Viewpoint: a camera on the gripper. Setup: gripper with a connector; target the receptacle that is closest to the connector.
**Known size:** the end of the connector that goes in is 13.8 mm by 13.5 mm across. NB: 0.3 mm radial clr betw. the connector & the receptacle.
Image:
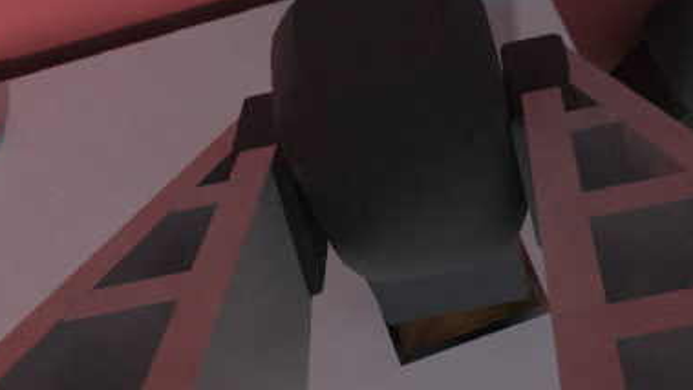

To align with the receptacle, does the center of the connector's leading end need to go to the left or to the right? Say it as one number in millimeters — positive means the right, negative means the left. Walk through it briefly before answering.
Leading end at (449, 247), receptacle at (447, 262)
Gap along the axis ≈ 4.2 mm
Pushed straight in, it lands at (446, 262)
Its miss has a component of 0.7 px to the left
Scale that way ≈ 10.07 px/mm
Offset = 0.7 / 10.07 = 0.1 mm
Answer: 0.1

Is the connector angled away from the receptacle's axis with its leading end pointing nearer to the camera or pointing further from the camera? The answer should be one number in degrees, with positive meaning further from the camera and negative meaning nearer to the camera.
-3

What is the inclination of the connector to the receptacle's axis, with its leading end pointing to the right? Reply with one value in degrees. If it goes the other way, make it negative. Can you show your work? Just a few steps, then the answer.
Leading end at (449, 247)
30 mm back along its center line: (385, 76)
If it were straight, that would be at (477, 108)
The difference has a component of 97.6 px to the left
At about 12.44 px/mm, that's 97.6 / 12.44 = 7.8 mm
Its back end leans asin(7.8 / 30) = 15° that way, so its leading end points to the right
Answer: 15

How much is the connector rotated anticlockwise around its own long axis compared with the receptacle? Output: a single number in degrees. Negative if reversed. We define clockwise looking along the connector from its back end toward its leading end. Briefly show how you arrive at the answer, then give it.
Across its leading end, its midline runs from (382, 260) to (517, 233)
Matched to the receptacle, that would run from (385, 275) to (513, 219)
So it's rolled about 14° clockwise
Answer: -14

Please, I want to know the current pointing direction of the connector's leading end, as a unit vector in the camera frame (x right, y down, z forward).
[0.19, 0.63, 0.75]

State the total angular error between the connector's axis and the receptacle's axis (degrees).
16°
